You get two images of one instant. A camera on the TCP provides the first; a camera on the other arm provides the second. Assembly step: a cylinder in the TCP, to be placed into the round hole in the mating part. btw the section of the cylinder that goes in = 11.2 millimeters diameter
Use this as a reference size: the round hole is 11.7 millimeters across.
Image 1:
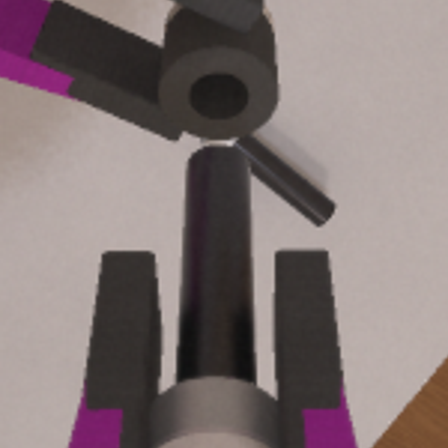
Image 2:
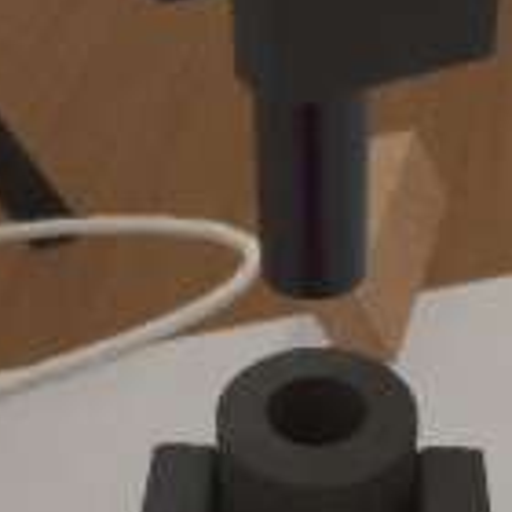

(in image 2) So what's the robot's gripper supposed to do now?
It's lined up and straight, so slide it straight in.
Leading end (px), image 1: (218, 168)
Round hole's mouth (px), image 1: (218, 96)
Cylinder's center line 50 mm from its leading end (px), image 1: (215, 435)
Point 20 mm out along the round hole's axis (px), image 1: (218, 169)
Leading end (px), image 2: (314, 268)
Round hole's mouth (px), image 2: (316, 409)
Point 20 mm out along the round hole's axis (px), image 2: (314, 266)
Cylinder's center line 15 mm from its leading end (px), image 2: (311, 141)
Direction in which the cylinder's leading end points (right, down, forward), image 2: [0.02, 0.84, 0.55]
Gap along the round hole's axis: 20 mm
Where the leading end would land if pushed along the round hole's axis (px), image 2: (316, 409)
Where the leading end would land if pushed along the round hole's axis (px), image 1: (218, 96)
